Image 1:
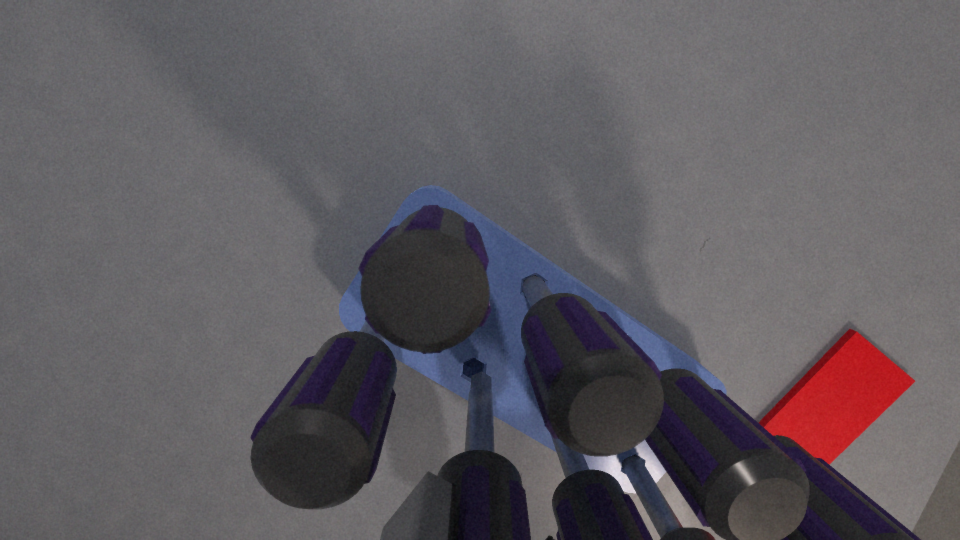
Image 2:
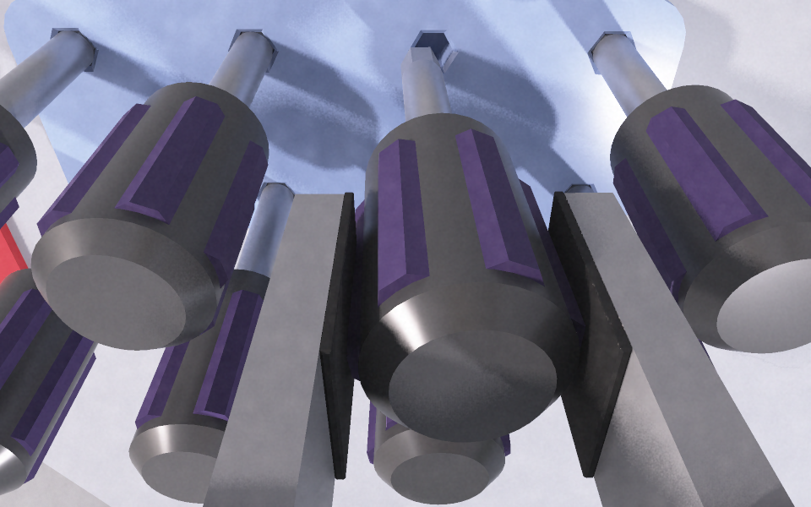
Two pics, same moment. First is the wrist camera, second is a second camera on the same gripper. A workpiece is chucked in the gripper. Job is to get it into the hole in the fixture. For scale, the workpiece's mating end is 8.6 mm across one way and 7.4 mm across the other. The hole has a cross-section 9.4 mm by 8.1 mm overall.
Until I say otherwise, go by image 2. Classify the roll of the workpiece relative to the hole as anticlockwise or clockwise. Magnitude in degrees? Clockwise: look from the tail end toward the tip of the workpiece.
0°
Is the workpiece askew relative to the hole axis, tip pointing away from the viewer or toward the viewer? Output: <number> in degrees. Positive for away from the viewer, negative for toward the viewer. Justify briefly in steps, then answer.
If it were straight, the workpiece would be seen about 22° from end-on
It's seen about 19° from end-on
Its tail end leans 22 - 19 = 3° toward the viewer, so its tip points away from the viewer
Answer: 3
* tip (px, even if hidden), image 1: x=480, y=380
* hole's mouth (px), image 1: x=473, y=369
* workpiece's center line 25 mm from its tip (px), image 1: x=480, y=421
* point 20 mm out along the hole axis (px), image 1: x=475, y=397
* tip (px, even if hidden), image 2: x=420, y=63
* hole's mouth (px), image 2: x=433, y=52
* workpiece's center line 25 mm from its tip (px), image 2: x=427, y=109
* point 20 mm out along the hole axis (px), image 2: x=435, y=89
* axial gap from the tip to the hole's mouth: 5.9 mm
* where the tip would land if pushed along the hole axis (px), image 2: x=419, y=53
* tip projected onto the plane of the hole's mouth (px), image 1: x=480, y=373
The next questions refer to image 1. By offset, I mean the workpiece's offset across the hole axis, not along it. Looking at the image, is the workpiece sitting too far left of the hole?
No
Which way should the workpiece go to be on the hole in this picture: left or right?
left
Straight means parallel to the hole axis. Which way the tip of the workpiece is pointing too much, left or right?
It points too much to the right.
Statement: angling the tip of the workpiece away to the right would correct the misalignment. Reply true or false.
false
